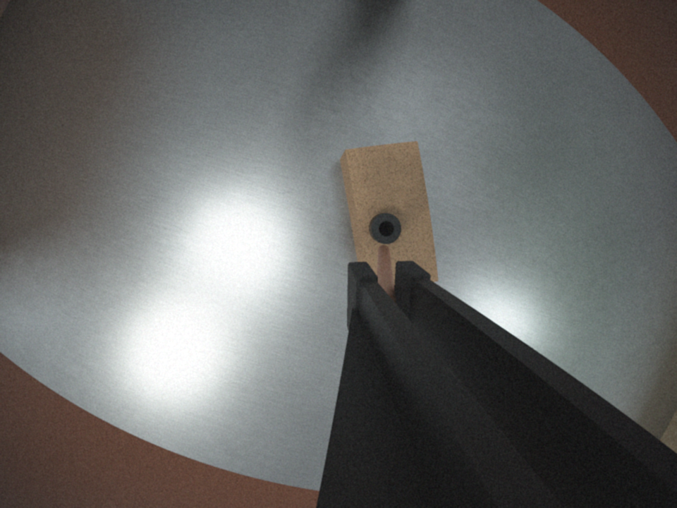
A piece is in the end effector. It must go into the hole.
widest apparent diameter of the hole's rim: 16 px
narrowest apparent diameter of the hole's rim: 15 px
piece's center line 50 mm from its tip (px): [384, 273]
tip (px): [383, 250]
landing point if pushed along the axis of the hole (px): [378, 248]
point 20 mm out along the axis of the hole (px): [395, 230]
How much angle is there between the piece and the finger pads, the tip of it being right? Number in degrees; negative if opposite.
13
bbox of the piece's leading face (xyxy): [377, 244, 389, 256]
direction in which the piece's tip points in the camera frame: [0.13, -0.23, 0.96]
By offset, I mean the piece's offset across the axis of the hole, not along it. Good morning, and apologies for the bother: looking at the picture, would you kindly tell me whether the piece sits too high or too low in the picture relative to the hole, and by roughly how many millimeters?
Too low, by 12.2 mm
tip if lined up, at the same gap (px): [392, 229]
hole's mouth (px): [386, 228]
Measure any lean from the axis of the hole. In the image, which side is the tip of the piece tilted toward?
Right
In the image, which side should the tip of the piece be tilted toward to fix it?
Left
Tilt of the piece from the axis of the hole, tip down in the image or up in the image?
up
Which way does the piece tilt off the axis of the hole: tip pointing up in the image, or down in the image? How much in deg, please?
up, 5°
